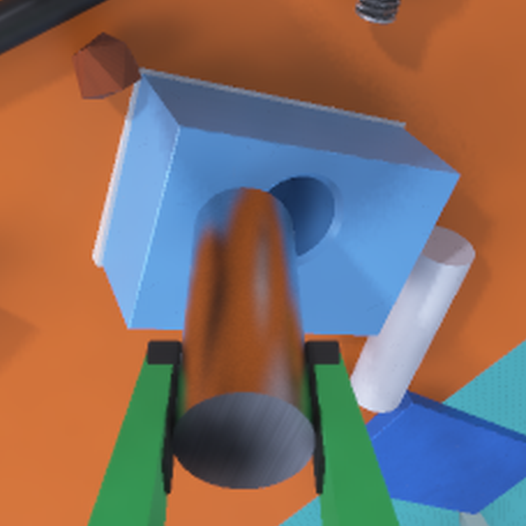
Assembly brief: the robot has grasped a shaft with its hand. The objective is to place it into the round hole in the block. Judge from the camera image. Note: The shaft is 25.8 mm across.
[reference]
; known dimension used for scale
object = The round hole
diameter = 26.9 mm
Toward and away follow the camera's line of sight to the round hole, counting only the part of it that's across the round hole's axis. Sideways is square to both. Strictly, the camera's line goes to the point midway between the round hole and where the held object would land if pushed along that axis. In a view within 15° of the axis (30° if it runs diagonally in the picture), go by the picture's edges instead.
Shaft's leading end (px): (243, 233)
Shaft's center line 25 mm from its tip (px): (243, 289)
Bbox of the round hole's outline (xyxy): [252, 179, 338, 263]
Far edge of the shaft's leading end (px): (268, 269)
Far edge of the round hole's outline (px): (315, 251)
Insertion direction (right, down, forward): [-0.35, -0.64, 0.68]
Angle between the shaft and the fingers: 0°
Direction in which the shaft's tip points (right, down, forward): [0.00, -0.66, 0.75]
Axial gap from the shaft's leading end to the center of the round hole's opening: 12 mm
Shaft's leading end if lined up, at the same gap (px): (313, 245)
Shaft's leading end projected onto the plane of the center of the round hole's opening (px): (227, 210)
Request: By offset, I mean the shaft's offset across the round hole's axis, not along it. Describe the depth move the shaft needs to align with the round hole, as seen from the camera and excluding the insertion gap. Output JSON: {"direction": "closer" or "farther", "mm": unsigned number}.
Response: {"direction": "farther", "mm": 18}
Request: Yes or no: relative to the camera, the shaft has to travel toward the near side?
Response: No
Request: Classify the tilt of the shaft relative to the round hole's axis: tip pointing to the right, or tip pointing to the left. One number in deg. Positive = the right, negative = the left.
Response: 16
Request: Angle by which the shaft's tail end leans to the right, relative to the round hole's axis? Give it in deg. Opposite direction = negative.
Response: -16
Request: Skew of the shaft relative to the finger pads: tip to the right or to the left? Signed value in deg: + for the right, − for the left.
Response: 0
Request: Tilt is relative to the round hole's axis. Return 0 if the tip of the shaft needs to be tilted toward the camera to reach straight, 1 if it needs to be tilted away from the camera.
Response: 0
